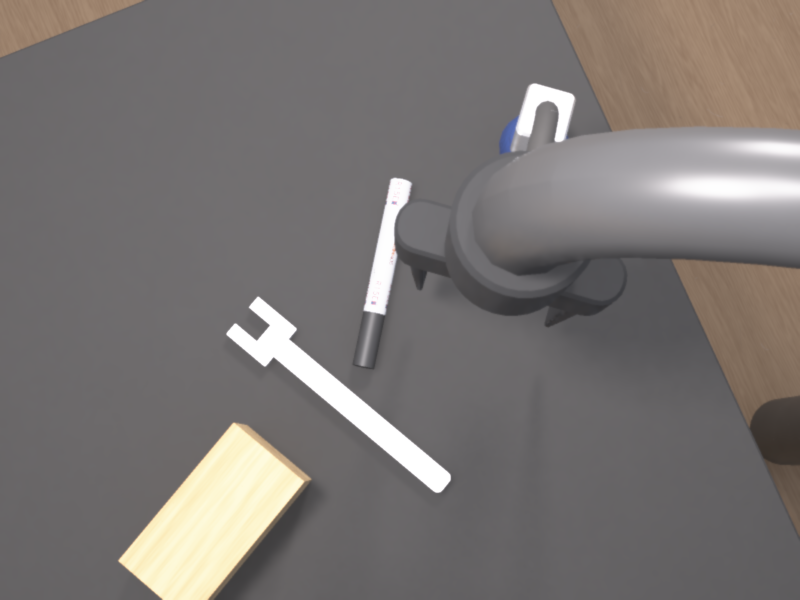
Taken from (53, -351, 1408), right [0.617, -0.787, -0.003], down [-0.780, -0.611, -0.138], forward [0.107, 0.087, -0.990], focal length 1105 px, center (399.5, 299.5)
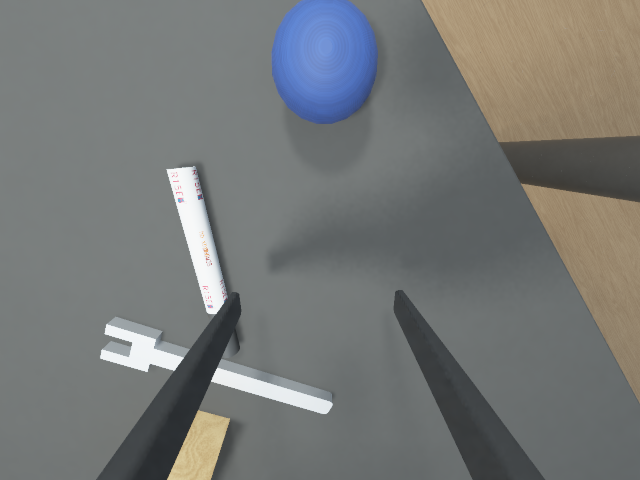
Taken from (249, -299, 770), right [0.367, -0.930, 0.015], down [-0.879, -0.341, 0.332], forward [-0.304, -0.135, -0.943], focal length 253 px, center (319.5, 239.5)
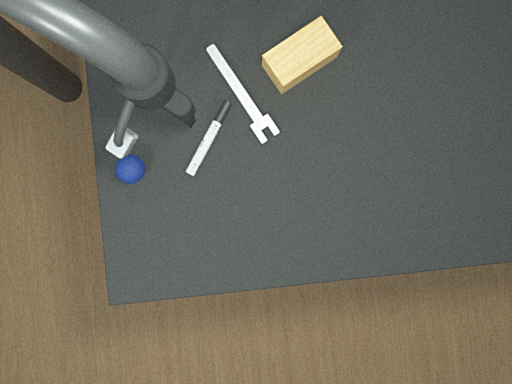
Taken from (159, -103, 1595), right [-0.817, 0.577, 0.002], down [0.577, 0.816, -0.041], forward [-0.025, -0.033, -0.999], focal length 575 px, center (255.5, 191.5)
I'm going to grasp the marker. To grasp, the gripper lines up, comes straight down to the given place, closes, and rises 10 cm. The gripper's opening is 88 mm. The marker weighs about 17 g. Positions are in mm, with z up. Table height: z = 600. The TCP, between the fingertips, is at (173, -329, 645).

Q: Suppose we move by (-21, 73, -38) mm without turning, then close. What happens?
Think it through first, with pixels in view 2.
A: Open fingertips: (145, 263) and (271, 261)
Their height above the table: 6 mm
Way in: clear.
The fingers overlap it by 10 mm from their tips.
Width at the pads: 16 mm
Once gripped, the pads press on it head-on.
Weight: about 17 g
Center of mass: (208, 271), 6 mm horizontally from the middle of where it's gripped
The pads can hold that.
Answer: It's held firmly, and lifts cleanly.

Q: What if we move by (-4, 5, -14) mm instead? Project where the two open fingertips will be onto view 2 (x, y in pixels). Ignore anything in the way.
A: (237, 292) and (378, 290)

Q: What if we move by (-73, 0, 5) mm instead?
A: (207, 398) and (344, 395)

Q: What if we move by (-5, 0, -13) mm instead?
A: (243, 297) and (384, 295)

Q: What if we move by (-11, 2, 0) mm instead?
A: (231, 316) and (382, 314)

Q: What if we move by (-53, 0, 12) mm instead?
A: (210, 386) and (359, 383)

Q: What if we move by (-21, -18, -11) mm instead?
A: (263, 326) and (399, 325)

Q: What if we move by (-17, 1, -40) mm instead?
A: (248, 290) and (367, 288)
